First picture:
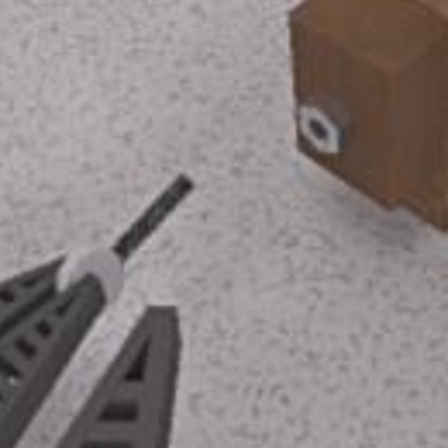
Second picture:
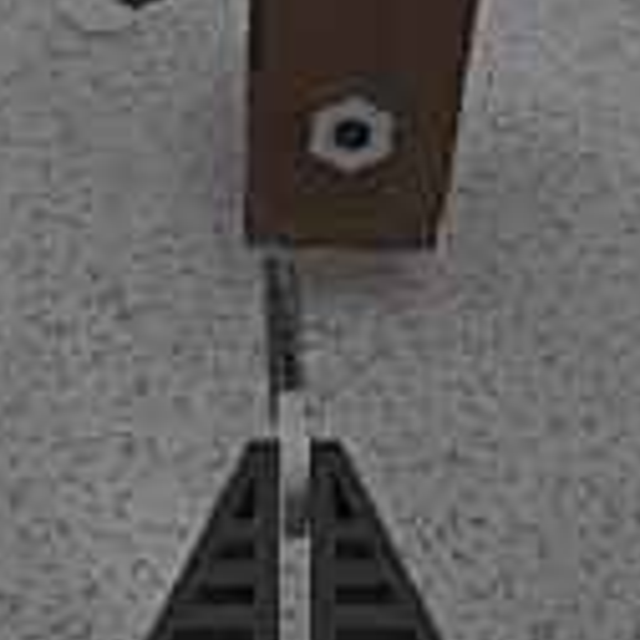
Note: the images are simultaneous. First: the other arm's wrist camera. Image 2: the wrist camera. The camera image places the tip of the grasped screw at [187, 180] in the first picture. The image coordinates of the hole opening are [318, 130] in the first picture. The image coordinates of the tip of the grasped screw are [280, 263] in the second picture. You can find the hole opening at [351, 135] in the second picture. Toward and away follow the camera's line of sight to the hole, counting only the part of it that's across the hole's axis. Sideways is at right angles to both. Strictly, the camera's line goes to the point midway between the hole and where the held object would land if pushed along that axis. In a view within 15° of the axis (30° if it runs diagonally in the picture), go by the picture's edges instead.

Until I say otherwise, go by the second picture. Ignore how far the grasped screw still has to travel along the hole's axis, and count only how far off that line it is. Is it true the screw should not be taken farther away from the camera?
No
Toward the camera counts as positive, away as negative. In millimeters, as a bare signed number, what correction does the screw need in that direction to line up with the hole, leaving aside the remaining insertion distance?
-1.6
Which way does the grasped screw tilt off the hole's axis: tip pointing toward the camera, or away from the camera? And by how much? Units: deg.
9° toward
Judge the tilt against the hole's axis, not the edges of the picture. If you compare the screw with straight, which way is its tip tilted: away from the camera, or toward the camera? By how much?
Toward the camera, 9 degrees
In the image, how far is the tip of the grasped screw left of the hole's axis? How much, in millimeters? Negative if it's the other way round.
8.7
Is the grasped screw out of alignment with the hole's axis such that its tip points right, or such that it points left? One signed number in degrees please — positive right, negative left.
-3
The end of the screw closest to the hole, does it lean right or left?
It leans left.
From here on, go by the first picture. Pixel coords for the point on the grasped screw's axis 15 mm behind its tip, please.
[130, 241]
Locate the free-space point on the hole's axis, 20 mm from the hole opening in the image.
[243, 191]
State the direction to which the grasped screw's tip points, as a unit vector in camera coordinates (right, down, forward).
[0.60, -0.67, 0.43]
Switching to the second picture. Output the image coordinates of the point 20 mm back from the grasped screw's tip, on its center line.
[290, 424]
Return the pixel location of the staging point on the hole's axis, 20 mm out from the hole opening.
[358, 241]
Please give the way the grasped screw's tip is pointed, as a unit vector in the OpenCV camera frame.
[-0.06, -0.77, 0.64]
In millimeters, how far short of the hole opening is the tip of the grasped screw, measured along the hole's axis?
25.2 mm
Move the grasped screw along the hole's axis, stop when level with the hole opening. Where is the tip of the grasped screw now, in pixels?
[281, 126]
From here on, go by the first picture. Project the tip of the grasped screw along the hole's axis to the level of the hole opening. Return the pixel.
[284, 104]
